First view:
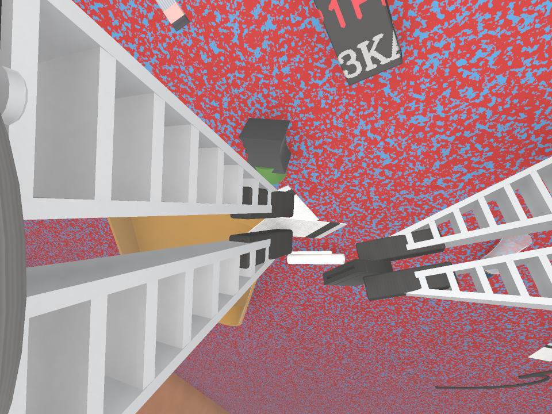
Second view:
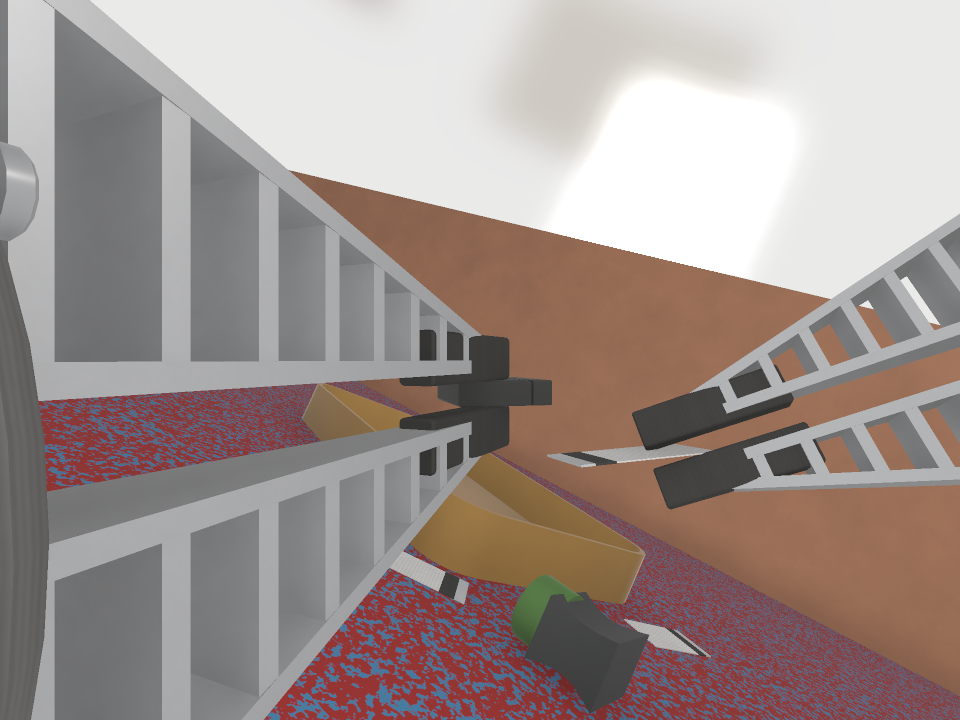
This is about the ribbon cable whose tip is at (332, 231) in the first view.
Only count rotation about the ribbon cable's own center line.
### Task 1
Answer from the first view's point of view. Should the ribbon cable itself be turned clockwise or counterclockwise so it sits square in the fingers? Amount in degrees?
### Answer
Clockwise, 25 degrees
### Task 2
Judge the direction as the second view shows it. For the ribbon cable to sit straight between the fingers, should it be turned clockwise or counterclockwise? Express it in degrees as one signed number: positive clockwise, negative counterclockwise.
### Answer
-25
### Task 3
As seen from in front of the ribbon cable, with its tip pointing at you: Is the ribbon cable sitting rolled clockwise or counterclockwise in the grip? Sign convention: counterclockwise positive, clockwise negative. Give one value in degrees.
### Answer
-25
